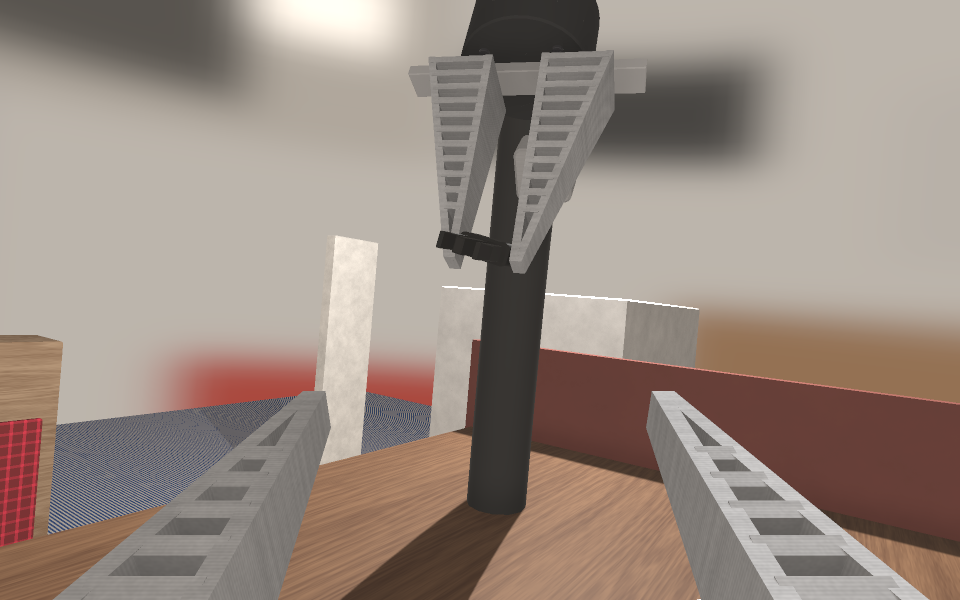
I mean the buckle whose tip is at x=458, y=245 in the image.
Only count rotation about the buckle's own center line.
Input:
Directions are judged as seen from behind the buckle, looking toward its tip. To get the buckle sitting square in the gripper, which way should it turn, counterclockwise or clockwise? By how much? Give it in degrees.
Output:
clockwise, 14 degrees

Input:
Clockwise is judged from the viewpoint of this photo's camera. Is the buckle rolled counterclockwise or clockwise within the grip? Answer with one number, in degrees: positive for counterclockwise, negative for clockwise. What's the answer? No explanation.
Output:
-14

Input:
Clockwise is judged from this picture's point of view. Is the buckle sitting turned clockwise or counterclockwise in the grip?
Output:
clockwise

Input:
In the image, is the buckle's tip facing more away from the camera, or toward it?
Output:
toward

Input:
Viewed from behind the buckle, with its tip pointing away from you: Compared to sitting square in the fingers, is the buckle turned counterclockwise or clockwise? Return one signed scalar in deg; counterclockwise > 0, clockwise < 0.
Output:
14
